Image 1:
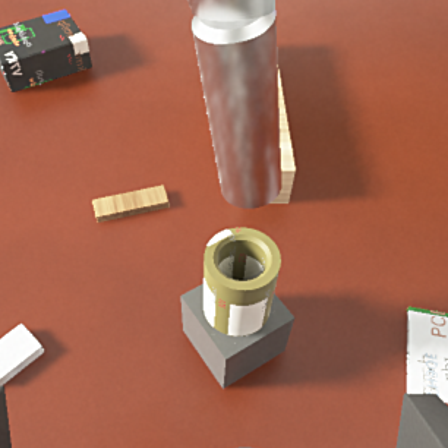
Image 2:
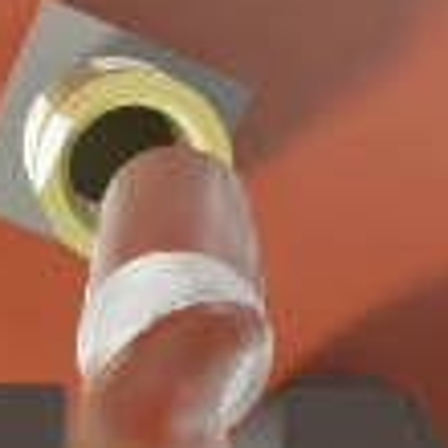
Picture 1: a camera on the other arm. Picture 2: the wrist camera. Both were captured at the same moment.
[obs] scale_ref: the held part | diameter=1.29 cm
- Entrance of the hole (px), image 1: x=242, y=257
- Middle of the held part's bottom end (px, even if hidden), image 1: x=251, y=189
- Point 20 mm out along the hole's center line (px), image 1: x=248, y=207
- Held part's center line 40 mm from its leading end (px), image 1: x=232, y=10
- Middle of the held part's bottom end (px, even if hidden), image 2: x=176, y=216
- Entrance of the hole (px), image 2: x=135, y=170
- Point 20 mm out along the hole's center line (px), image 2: x=157, y=196
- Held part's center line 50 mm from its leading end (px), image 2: x=174, y=401
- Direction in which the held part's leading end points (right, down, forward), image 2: [0.02, -0.07, 1.00]
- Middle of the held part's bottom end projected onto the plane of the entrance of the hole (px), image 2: x=143, y=178
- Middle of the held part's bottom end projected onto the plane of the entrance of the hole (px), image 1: x=243, y=261
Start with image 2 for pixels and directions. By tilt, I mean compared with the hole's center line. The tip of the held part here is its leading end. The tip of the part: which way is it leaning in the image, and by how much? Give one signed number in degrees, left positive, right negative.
-7°
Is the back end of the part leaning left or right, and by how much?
Left, 7°
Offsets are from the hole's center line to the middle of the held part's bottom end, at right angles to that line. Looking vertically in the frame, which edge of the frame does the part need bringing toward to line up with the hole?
The top edge
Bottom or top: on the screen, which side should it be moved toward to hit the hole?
top
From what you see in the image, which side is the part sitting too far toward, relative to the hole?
The right
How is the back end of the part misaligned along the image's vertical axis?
Tilted down
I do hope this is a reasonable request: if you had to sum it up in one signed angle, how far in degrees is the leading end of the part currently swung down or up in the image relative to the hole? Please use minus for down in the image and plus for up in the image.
+5°
